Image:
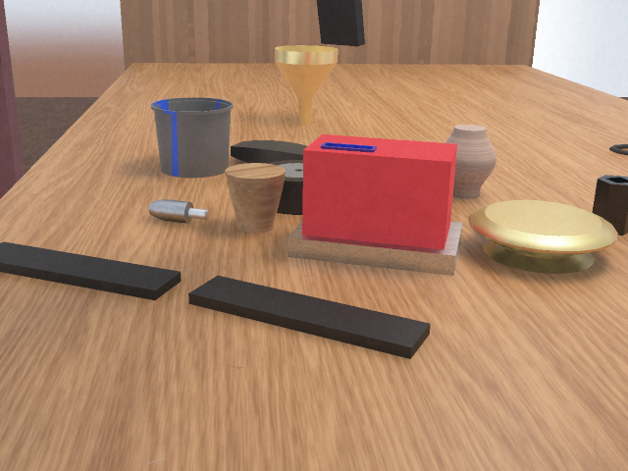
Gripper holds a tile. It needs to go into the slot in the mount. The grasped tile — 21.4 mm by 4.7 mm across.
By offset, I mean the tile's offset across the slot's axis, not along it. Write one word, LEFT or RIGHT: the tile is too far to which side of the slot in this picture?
LEFT

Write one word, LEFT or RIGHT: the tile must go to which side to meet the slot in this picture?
RIGHT

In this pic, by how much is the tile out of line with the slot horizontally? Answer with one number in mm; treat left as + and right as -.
+4 mm

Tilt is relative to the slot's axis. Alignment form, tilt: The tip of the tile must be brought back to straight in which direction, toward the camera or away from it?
The tip must be brought back 7° toward the camera.

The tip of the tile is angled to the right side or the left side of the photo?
It is angled to the right side.

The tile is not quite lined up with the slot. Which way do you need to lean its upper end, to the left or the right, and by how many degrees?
To the right, 7°

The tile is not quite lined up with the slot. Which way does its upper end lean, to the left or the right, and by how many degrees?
To the left, 7°
